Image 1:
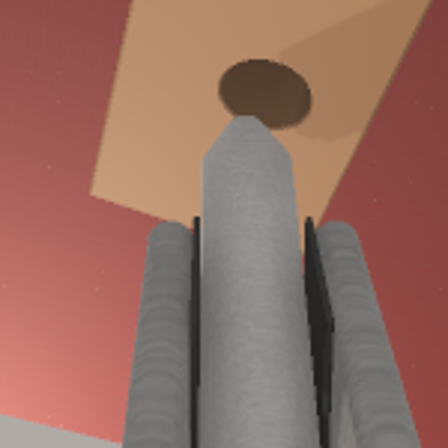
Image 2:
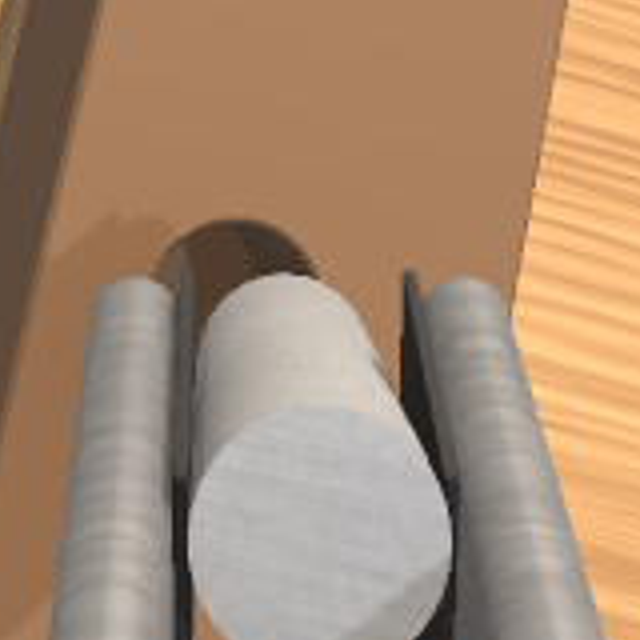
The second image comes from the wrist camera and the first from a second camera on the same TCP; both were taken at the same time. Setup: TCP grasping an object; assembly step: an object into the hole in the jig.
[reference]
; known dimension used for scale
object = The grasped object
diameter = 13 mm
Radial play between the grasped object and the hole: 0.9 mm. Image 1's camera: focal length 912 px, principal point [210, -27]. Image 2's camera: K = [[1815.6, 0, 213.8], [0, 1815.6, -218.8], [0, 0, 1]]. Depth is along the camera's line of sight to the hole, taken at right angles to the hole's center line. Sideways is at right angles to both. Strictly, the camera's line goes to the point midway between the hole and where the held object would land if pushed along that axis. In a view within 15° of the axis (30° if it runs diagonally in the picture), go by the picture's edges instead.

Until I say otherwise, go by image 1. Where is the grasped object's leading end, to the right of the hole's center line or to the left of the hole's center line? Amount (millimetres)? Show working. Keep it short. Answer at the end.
Tip at [245, 127], hole at [265, 95]
Gap along the axis ≈ 8.7 mm
Pushed straight in, it lands at [256, 88]
Its miss has a component of 11.0 px to the left
Scale that way ≈ 6.39 px/mm
Offset = 11.0 / 6.39 = 1.7 mm
=> left, 1.7 mm

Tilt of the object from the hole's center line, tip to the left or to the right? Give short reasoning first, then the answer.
Tip at [245, 127]
30 mm back along its center line: [252, 302]
If it were straight, that would be at [198, 301]
The difference has a component of 53.1 px to the right
At about 8.17 px/mm, that's 53.1 / 8.17 = 6.5 mm
Its rear end leans asin(6.5 / 30) = 13° that way, so its tip points to the left
=> left

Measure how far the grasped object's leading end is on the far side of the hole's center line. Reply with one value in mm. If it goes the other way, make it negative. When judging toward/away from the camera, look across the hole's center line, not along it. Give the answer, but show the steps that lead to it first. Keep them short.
Image 1: tip at [245, 127], hole at [265, 95]
Image 2: tip at [280, 345], hole at [235, 313]
Let g be the gap along the axis, d the offset away from image 1's camera, and s the offset to the right in image 1
s ≈ -1.7 mm
In image 1 it looks 5.4 mm out along the axis: 0.71 g + 0.7 d + 0.01 s = 5.4
In image 2 it looks 0.5 mm across the axis (down is positive): -0.94 d + 0.34 s = 0.5
Solving: g = 8.8 mm, d = -1.1 mm
=> -1.1

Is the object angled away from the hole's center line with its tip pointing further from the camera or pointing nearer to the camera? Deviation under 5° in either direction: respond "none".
none
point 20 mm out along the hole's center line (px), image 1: [240, 193]
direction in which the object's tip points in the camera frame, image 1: [0.00, -0.58, 0.82]
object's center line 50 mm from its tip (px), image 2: [316, 525]
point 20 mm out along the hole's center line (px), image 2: [300, 349]
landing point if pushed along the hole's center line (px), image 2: [253, 329]

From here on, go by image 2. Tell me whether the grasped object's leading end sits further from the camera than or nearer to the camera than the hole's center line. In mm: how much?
further, 2.0 mm

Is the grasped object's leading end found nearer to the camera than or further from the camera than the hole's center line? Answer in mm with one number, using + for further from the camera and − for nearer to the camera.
+2.0
